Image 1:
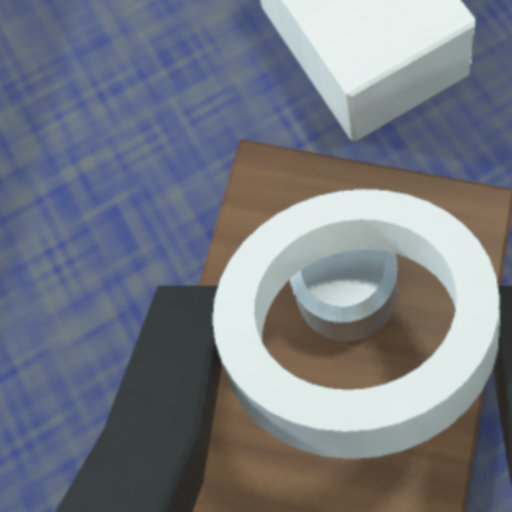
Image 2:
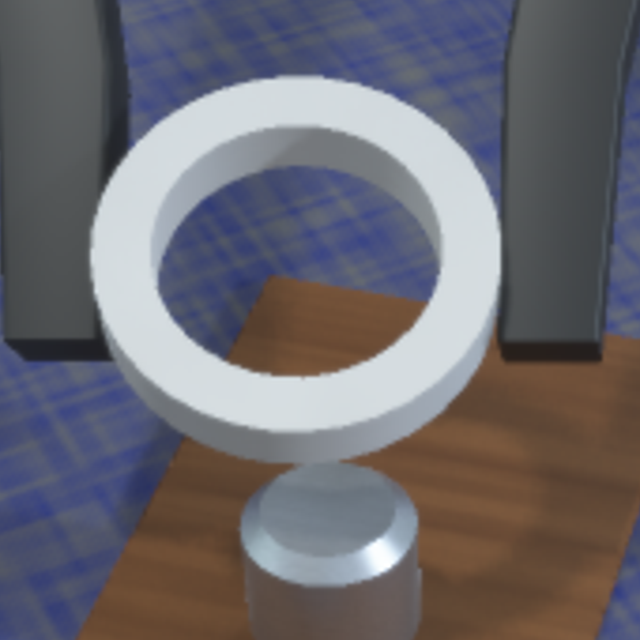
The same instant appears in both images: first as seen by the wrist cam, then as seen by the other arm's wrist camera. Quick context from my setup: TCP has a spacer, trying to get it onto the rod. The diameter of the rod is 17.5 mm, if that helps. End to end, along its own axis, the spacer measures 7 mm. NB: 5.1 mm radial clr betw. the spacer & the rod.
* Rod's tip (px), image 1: [342, 264]
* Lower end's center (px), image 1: [359, 328]
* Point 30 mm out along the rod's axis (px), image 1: [330, 199]
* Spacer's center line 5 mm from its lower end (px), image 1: [356, 307]
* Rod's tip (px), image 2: [327, 508]
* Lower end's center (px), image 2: [299, 286]
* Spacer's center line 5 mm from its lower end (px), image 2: [297, 260]
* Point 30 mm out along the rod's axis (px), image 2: [311, 266]
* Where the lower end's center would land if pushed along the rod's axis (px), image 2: [308, 411]
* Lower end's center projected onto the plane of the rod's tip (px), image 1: [364, 354]
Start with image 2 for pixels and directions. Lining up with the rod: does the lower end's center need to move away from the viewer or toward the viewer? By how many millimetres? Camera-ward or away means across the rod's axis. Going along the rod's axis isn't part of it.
Toward, 14.5 mm
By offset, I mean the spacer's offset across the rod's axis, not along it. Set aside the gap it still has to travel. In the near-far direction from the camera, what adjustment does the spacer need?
Move it nearer the camera.
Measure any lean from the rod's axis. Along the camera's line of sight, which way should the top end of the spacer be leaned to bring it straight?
Away from the camera
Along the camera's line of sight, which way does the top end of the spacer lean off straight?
Toward the camera
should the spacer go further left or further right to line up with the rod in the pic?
further right
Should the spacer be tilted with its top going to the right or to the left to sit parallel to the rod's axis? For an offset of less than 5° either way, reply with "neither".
neither
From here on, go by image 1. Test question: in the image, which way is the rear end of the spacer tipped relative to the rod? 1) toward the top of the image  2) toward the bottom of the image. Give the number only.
1
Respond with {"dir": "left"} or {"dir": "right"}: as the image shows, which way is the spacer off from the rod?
{"dir": "right"}
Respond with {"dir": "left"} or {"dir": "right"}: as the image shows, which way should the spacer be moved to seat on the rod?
{"dir": "left"}
